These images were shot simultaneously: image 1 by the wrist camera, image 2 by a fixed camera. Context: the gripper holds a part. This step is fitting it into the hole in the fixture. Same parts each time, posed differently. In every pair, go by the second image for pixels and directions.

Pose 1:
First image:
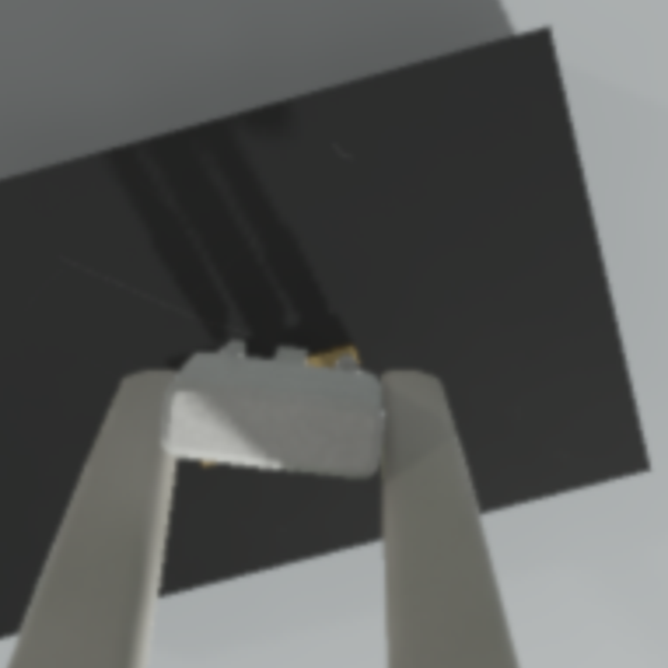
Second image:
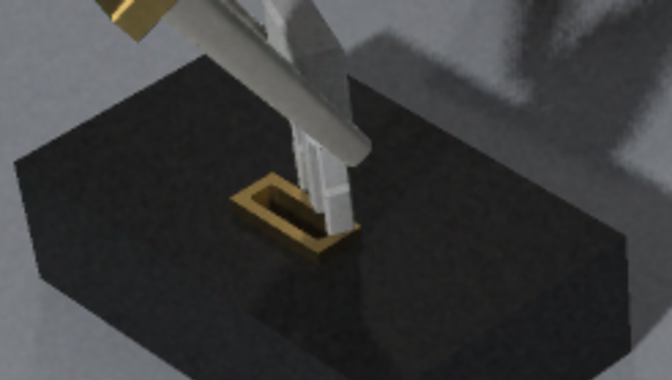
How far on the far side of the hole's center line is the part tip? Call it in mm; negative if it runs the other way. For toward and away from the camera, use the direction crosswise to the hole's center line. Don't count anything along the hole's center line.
0
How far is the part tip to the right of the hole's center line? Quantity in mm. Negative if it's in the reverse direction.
6
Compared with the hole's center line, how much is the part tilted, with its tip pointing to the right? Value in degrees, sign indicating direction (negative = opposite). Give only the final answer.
0
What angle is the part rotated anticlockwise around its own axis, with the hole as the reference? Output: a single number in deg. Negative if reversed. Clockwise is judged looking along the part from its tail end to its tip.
-22
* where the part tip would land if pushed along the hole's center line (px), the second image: (327, 207)

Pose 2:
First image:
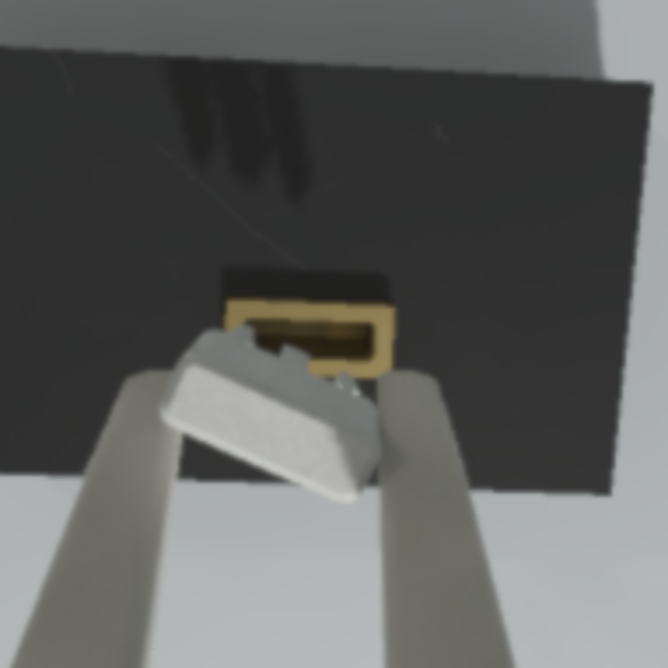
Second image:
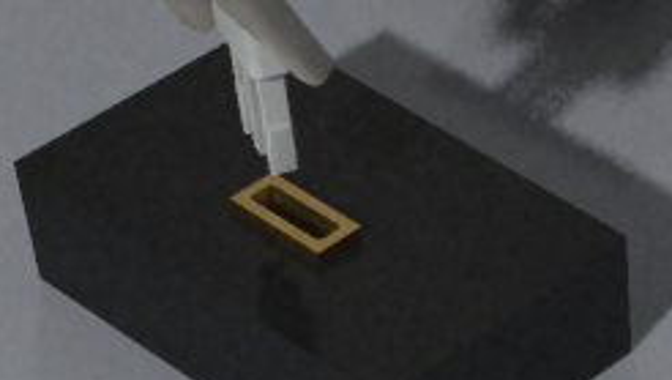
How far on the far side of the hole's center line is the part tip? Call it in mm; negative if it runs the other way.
1
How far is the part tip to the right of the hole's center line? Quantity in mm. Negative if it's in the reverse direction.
-3
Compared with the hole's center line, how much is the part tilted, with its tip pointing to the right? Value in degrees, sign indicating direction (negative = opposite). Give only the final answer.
1
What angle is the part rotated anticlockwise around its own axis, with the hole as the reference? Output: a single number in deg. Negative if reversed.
-22
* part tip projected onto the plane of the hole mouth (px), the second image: (279, 209)

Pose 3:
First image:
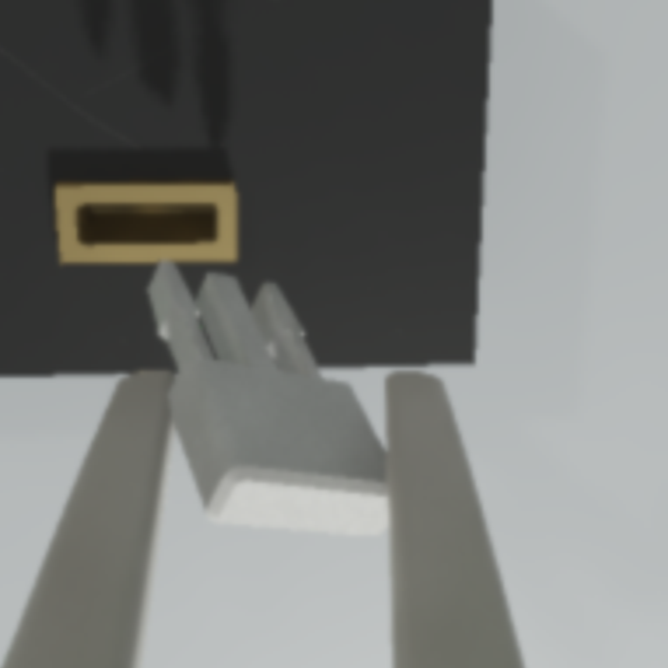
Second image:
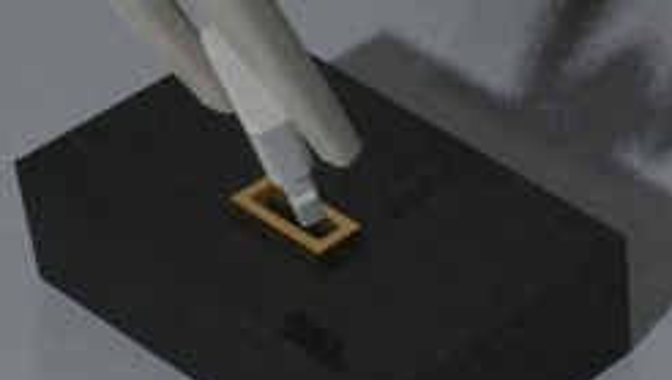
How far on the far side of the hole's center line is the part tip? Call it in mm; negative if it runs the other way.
-10
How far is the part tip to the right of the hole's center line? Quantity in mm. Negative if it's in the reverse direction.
1
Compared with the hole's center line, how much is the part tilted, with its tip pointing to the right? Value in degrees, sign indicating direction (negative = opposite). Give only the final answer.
8
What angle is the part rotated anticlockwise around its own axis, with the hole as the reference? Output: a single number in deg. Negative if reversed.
-22
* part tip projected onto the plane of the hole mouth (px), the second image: (304, 245)
